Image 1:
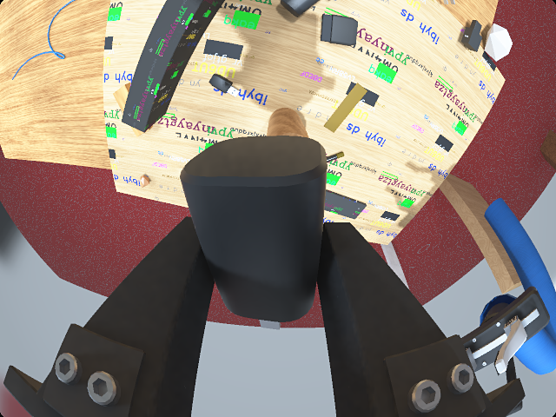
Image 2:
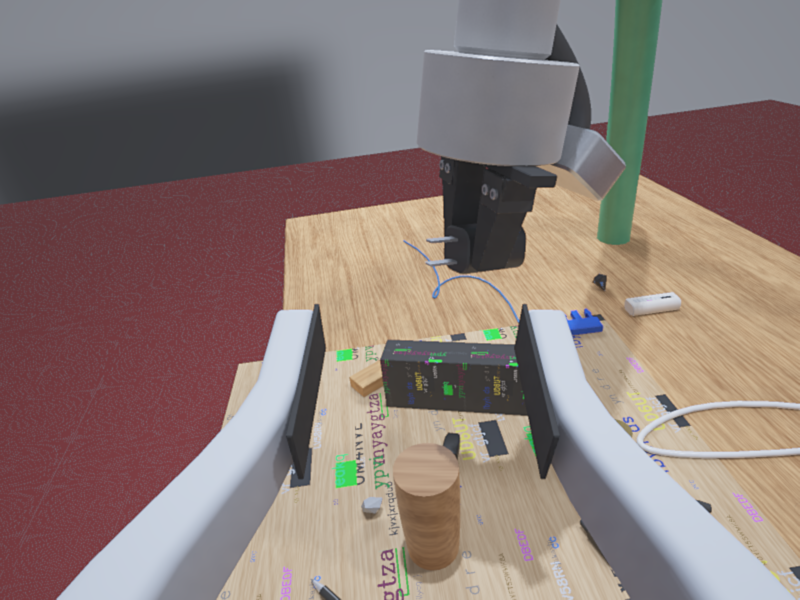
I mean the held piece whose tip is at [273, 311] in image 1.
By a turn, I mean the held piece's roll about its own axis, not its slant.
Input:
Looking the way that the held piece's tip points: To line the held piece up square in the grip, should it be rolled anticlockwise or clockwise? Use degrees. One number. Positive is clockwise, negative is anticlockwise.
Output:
-10
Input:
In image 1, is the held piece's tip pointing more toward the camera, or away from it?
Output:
Away
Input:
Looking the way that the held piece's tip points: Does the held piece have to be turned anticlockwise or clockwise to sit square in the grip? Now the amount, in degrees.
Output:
10° anticlockwise
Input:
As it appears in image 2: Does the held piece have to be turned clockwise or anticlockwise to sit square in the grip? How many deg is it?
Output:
10° clockwise
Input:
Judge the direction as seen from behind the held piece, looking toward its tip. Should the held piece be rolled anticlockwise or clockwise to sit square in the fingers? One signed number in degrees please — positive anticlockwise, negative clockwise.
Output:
10
